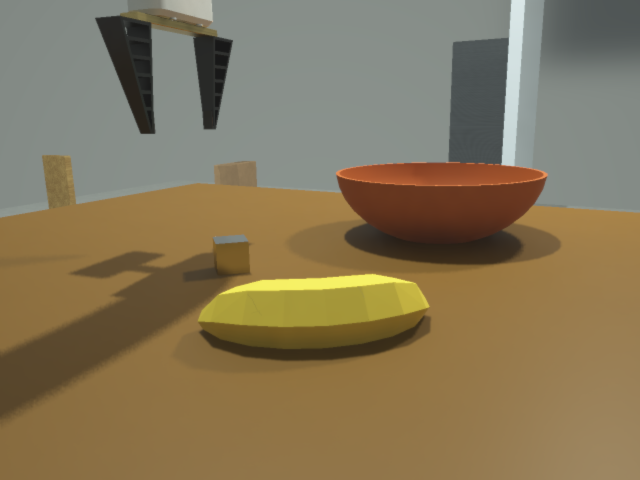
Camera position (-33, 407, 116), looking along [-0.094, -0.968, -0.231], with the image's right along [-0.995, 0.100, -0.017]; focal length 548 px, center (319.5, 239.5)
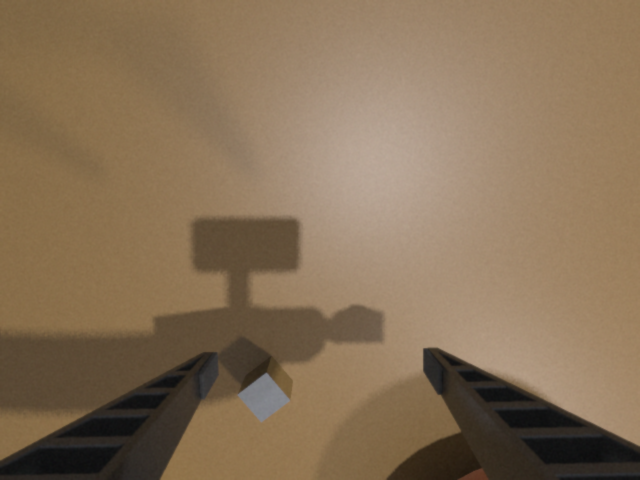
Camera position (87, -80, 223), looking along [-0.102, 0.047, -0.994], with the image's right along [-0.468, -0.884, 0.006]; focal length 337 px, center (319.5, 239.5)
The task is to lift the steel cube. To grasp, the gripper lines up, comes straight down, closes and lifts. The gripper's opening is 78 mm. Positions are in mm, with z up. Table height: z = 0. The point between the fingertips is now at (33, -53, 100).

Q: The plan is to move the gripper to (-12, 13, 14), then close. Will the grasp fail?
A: Yes.

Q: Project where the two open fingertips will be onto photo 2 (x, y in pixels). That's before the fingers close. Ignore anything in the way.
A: (202, 402) and (321, 400)

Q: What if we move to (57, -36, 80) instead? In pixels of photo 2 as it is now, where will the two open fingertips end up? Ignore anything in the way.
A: (171, 311) and (349, 307)

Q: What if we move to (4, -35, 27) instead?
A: (252, 358) and (379, 356)

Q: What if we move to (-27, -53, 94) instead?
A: (293, 474) and (479, 470)

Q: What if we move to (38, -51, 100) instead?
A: (208, 353) and (413, 349)
